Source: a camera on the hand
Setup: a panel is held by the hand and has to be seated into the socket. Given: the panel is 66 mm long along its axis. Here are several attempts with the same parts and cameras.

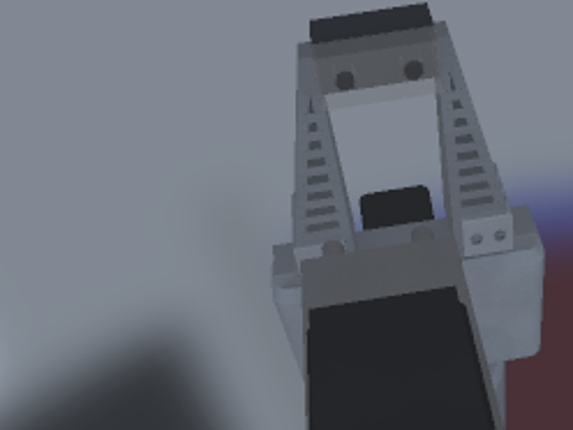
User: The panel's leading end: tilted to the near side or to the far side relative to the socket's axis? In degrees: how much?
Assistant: 0 degrees

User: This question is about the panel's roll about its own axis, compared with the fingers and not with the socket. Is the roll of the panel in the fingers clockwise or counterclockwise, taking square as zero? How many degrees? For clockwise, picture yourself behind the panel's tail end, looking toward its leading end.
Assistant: 0 degrees

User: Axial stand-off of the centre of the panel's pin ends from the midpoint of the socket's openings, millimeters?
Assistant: 67.2 mm

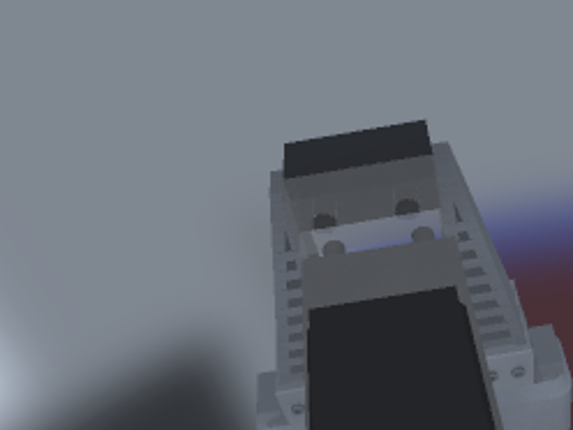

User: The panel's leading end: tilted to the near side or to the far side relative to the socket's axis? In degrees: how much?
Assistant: Near side, 1 degree

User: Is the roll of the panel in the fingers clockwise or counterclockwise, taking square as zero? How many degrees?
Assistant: 0 degrees

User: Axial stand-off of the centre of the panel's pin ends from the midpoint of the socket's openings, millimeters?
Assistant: 11.4 mm

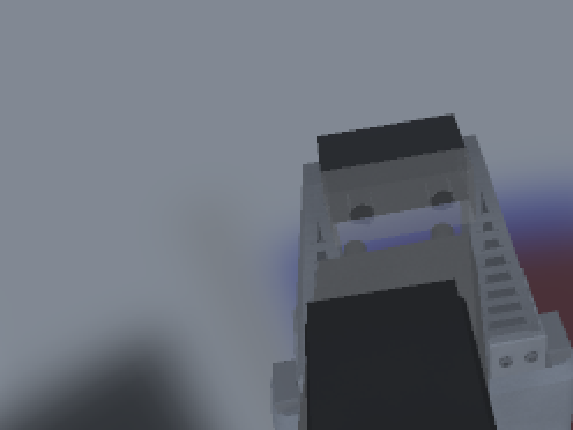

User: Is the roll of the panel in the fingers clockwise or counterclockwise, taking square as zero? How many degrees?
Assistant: Counterclockwise, 8 degrees

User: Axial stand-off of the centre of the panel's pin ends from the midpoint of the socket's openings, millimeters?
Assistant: 16.6 mm

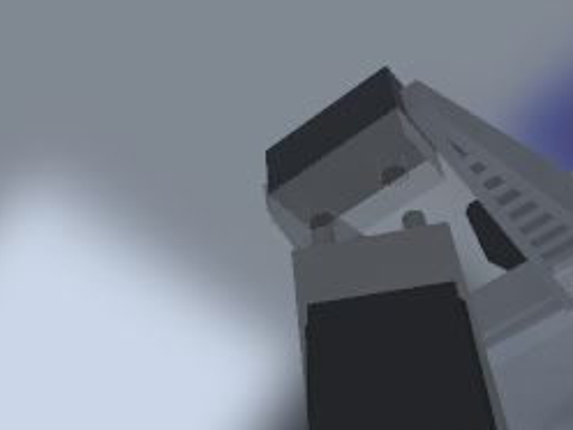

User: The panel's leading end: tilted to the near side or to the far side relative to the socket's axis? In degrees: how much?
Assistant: 0 degrees

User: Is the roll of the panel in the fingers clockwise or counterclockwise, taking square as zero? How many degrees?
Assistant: 0 degrees

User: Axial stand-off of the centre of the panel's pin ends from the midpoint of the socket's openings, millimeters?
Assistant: 5.6 mm

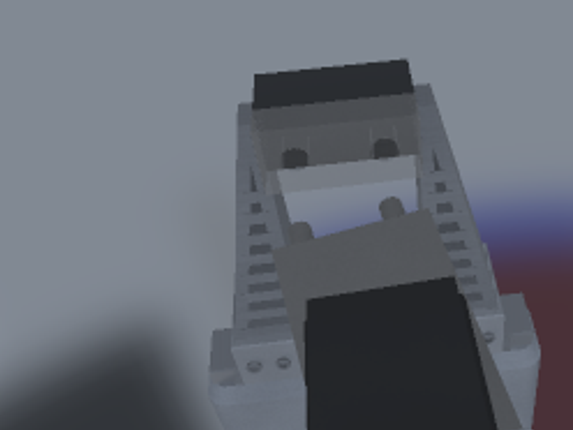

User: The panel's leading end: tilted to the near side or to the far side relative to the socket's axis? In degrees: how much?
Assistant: Near side, 9 degrees

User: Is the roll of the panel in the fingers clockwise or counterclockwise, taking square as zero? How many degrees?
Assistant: Counterclockwise, 1 degree

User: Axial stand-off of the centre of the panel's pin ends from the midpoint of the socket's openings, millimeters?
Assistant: 13.6 mm

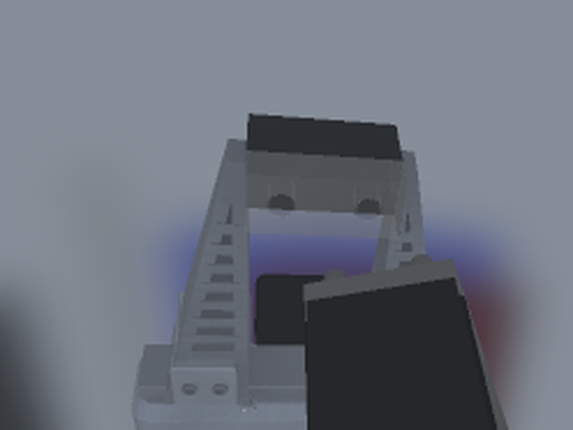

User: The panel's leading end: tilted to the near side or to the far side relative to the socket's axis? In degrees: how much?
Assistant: Far side, 9 degrees

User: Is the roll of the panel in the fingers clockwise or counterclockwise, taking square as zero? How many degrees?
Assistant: 0 degrees

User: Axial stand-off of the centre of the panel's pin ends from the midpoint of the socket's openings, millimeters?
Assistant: 11.3 mm

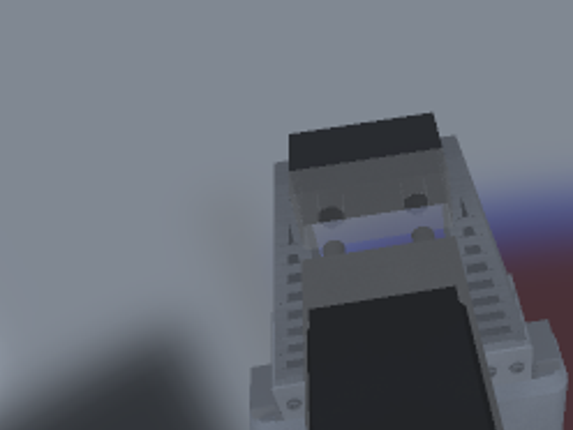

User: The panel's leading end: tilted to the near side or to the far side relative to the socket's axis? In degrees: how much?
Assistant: 0 degrees

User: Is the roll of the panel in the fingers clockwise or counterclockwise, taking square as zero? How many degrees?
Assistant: 0 degrees

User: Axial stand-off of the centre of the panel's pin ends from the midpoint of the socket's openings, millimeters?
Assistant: 9.8 mm

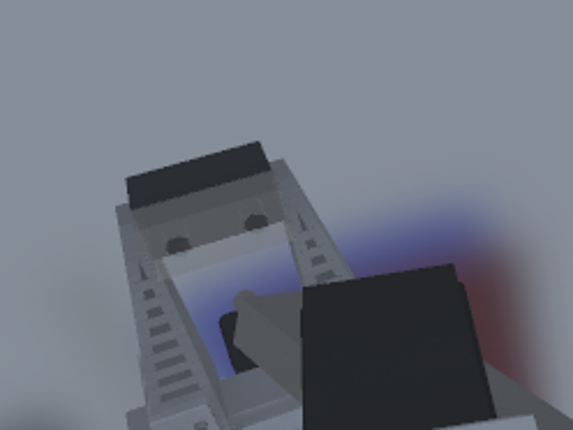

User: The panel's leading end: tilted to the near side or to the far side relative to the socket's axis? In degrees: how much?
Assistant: Far side, 3 degrees

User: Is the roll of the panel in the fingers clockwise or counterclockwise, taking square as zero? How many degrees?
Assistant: Clockwise, 30 degrees

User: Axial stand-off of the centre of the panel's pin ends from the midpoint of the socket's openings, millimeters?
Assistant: 32.0 mm
